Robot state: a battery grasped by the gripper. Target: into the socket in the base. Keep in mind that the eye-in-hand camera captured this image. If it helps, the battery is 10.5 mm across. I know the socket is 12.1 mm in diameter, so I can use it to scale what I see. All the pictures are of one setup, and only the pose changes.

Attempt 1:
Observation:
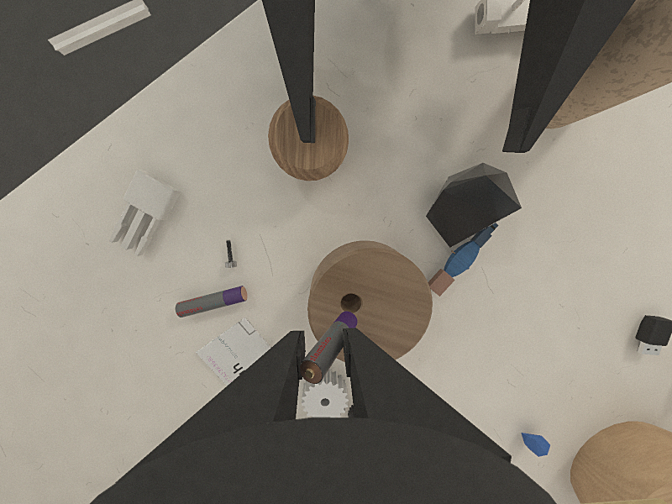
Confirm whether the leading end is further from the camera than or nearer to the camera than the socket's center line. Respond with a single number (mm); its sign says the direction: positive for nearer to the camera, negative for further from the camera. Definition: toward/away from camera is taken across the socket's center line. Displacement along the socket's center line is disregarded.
-4.1
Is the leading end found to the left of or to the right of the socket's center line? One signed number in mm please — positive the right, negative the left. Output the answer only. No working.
-3.5
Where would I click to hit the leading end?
(348, 320)
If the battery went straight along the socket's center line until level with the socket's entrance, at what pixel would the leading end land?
(346, 311)
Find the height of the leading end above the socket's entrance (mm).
10.4

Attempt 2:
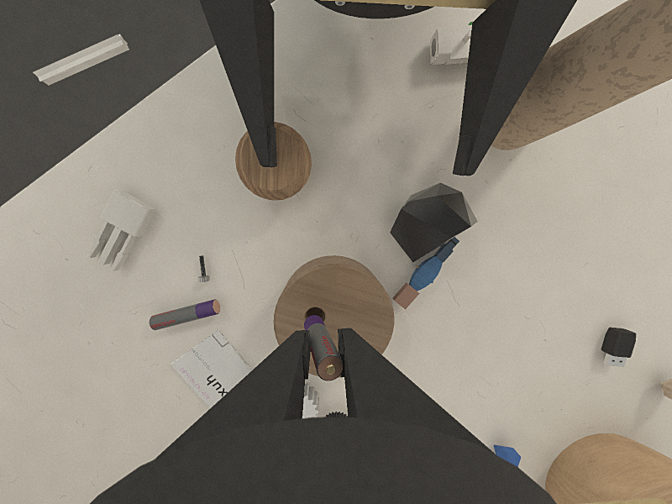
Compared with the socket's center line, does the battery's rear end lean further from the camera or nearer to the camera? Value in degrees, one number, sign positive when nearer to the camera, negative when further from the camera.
4.0
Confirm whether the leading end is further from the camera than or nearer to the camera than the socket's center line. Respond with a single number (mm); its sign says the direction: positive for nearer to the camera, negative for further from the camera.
2.2
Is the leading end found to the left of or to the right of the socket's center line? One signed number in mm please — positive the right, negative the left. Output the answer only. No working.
-0.5
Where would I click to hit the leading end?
(313, 324)
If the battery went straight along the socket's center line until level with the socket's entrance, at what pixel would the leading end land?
(314, 313)
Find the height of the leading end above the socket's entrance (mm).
14.3

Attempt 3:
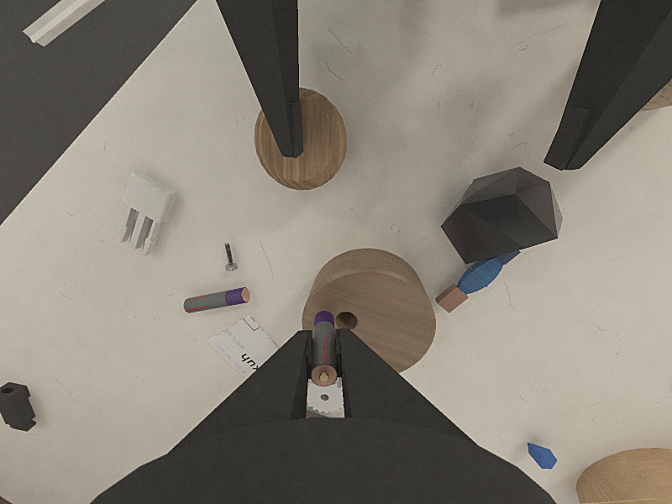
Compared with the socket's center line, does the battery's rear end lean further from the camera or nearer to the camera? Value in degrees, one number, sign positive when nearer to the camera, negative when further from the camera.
9.3
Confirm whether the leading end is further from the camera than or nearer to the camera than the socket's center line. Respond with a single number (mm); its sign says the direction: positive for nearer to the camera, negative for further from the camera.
0.6
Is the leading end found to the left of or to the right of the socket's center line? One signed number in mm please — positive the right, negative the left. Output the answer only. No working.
-12.0
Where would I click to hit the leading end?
(324, 319)
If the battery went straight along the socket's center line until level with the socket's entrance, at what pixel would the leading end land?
(324, 317)
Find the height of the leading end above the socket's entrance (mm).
1.7

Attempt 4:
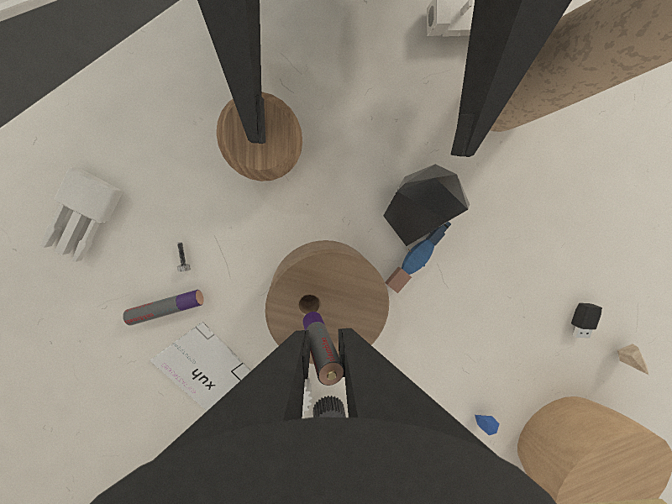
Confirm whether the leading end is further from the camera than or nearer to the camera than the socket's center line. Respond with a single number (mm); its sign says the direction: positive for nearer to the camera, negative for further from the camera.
-4.3
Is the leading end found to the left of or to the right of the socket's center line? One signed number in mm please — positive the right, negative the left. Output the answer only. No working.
0.9
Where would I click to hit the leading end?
(312, 320)
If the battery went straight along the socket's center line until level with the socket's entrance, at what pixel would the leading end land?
(311, 312)
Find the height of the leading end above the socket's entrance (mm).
10.3

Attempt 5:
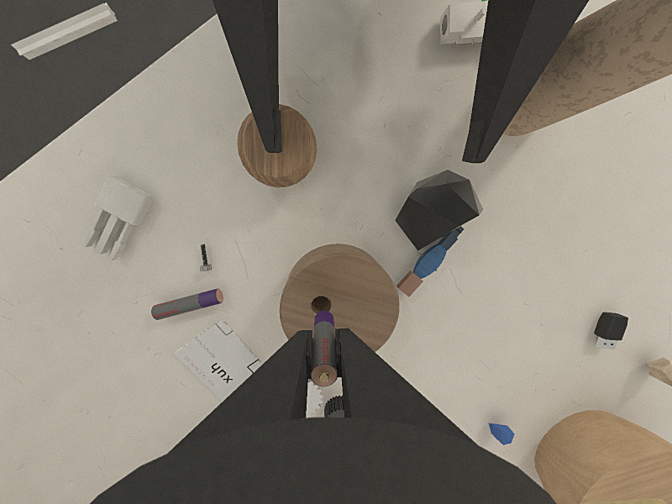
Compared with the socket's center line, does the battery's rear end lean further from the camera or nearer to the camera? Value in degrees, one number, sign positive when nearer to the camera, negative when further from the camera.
-0.7
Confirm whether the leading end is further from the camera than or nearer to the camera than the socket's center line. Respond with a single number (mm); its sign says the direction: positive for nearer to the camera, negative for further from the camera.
-1.0
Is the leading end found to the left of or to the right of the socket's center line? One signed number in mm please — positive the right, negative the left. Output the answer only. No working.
1.4
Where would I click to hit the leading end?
(324, 319)
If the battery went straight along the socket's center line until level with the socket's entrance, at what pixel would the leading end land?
(323, 307)
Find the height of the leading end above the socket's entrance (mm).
14.9

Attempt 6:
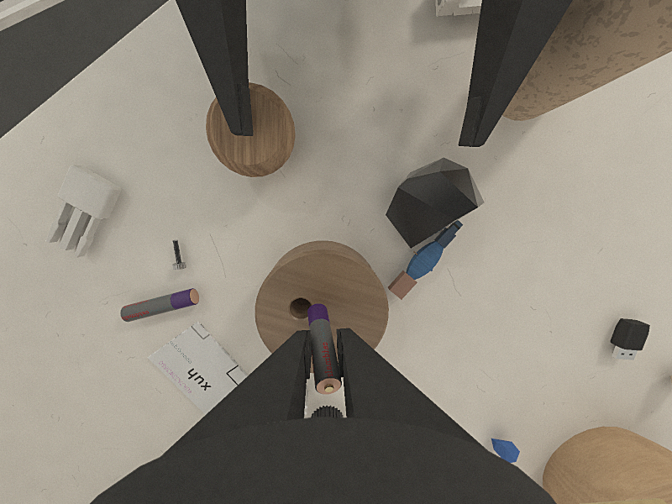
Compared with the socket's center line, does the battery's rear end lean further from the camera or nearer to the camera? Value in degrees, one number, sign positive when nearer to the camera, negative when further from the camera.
-14.4
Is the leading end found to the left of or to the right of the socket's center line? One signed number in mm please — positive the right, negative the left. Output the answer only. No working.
8.9
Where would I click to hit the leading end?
(317, 310)
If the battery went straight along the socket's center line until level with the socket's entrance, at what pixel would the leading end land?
(317, 309)
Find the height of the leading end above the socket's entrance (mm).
1.5

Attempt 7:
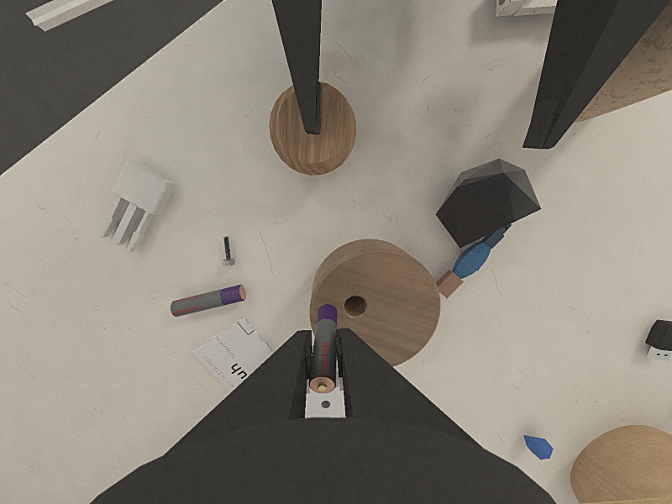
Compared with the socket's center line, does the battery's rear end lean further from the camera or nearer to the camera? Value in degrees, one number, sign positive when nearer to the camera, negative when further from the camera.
-12.0
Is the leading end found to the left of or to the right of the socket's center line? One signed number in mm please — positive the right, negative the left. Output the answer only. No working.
-15.2
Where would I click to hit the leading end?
(327, 311)
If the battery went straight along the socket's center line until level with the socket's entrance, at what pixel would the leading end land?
(327, 310)
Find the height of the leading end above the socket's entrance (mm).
1.8

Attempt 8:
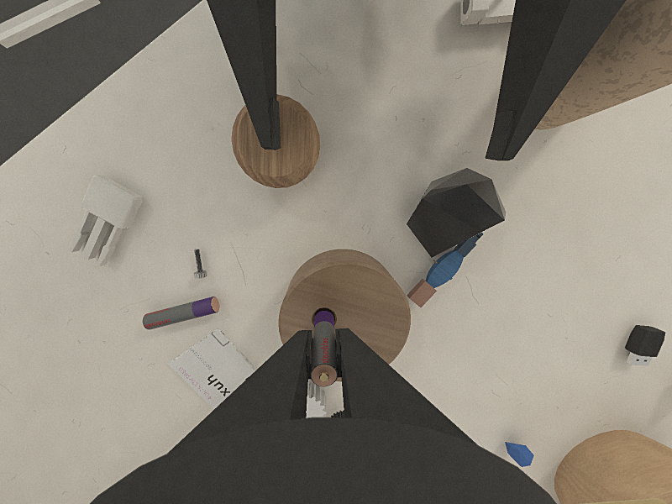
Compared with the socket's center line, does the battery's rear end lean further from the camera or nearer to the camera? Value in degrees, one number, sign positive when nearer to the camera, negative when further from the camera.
0.0
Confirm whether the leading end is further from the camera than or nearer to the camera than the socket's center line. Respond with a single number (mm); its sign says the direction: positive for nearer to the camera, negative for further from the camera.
0.0
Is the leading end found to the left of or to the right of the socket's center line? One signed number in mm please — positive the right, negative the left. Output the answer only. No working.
0.0
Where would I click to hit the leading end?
(324, 319)
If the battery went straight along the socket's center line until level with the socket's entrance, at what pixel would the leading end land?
(324, 319)
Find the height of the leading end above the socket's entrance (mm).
0.1
